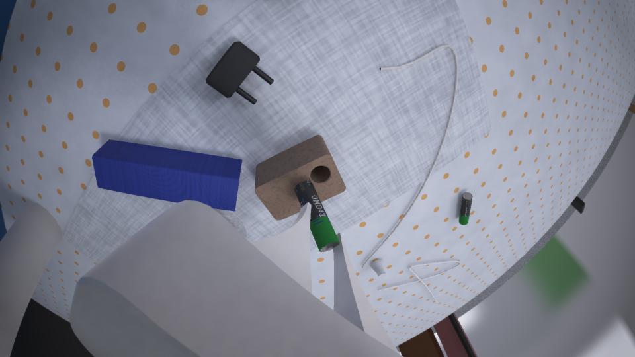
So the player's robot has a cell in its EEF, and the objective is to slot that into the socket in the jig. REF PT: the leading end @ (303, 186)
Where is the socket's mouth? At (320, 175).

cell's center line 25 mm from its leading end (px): (315, 215)
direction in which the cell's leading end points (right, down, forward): [-0.36, -0.76, 0.54]
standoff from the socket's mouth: 4 mm
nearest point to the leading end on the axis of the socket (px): (321, 177)
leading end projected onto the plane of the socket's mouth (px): (302, 183)
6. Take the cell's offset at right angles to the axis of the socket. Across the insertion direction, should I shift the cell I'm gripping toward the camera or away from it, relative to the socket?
I should shift it toward the camera.
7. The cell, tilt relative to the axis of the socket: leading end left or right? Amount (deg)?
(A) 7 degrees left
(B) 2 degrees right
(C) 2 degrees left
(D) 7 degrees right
A
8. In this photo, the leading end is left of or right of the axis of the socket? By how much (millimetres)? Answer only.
14 mm left
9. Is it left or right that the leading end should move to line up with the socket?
right
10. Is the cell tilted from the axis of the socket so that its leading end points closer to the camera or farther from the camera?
closer
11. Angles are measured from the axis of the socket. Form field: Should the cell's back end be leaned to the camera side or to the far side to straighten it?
The back end should be leaned 22° to the camera side.
